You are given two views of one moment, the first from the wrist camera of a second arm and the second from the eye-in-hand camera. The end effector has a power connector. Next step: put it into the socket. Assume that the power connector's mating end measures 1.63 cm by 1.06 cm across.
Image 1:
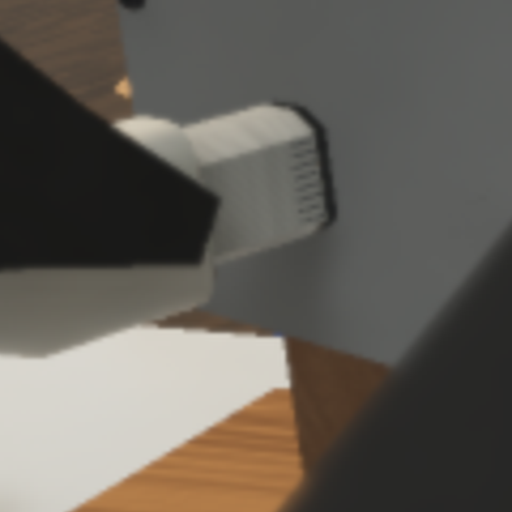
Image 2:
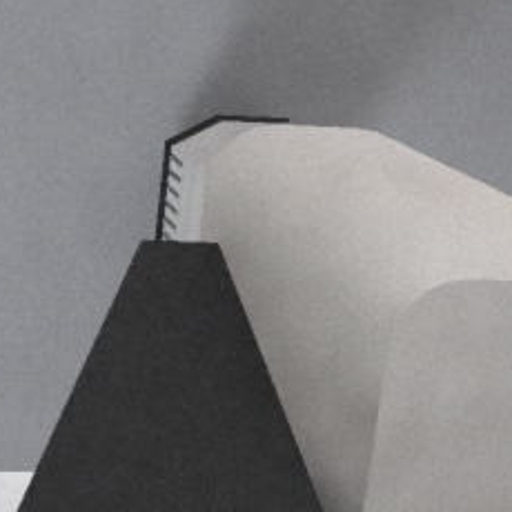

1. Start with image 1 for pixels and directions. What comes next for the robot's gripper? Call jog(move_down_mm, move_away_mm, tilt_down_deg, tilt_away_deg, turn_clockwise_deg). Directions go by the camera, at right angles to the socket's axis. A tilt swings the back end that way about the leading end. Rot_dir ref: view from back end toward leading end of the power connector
jog(0.1, 0.0, 0, 0, 0)
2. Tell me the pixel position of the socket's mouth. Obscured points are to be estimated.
[306, 168]
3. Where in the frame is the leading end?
[297, 171]
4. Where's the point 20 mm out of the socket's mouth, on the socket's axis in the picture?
[169, 211]
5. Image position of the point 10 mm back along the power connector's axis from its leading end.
[229, 192]
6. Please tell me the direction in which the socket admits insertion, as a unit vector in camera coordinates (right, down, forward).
[0.70, -0.20, 0.68]
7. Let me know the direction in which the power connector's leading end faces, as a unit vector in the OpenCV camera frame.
[0.70, -0.20, 0.68]
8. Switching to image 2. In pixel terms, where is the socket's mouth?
[218, 206]
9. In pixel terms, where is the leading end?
[223, 210]
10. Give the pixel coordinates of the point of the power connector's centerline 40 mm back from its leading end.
[434, 395]
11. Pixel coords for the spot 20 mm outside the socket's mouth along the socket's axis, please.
[298, 276]
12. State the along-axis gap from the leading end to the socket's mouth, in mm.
1.4 mm
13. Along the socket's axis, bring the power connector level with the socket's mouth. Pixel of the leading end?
[218, 206]
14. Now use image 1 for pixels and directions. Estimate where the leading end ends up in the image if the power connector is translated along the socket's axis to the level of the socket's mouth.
[306, 168]
